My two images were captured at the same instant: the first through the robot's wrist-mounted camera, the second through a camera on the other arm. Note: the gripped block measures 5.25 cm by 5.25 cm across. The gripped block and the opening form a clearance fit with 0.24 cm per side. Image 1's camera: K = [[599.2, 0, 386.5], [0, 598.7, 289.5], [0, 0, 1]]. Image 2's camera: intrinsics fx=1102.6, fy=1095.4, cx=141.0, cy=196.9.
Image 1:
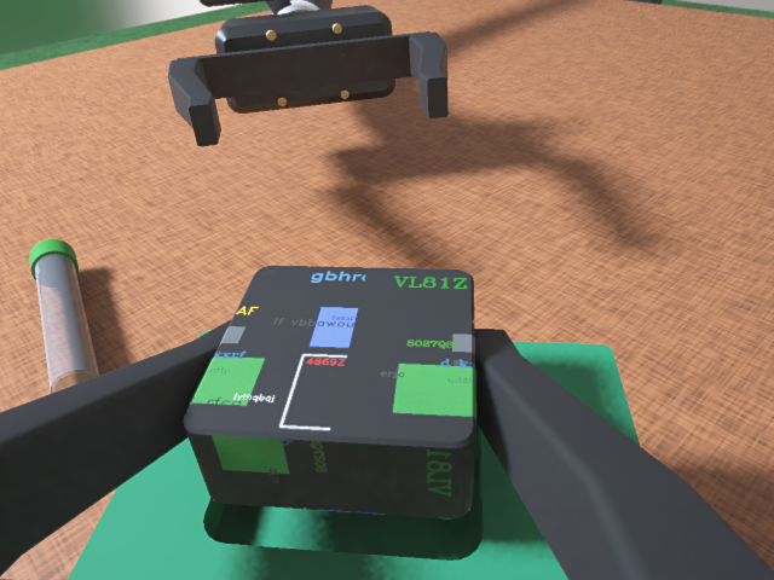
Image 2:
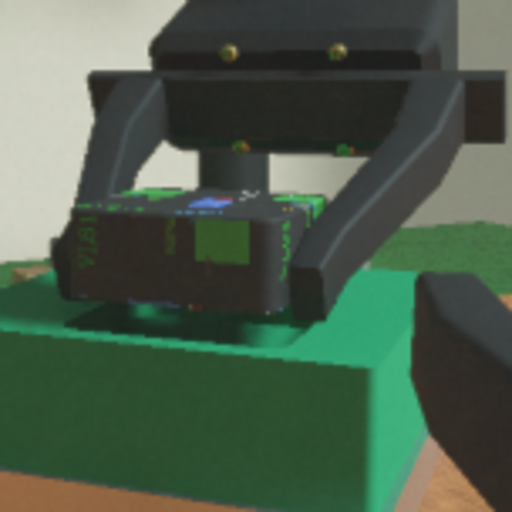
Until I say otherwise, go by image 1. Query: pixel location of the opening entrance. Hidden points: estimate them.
(356,435)

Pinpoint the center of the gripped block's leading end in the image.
(354,410)

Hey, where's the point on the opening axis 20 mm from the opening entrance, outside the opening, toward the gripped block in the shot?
(349,373)

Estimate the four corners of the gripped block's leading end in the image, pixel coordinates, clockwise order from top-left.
(274,333), (467,340), (468,519), (208,501)

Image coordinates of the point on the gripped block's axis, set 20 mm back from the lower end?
(347,344)

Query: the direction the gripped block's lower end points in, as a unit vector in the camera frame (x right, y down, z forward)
[0.05, 0.80, 0.59]

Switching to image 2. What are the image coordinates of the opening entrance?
(205,313)

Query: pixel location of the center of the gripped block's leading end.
(203,286)

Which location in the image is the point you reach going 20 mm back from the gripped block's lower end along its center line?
(204,208)

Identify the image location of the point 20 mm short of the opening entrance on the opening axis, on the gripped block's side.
(205,236)

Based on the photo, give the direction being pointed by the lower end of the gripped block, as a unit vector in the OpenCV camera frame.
[0.00, 0.99, 0.12]

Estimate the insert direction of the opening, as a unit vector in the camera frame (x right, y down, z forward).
[0.00, 0.99, 0.12]

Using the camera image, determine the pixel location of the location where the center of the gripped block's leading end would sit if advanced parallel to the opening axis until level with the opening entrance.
(203,314)

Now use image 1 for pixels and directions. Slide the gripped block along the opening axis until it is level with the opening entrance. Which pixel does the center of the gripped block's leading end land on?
(356,431)

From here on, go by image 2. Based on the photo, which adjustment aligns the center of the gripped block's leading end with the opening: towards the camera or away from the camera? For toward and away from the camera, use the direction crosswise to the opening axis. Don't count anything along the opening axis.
Away

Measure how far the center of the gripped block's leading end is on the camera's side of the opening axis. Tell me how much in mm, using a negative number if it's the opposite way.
1.2

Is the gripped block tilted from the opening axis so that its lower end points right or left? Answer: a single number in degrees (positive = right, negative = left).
0
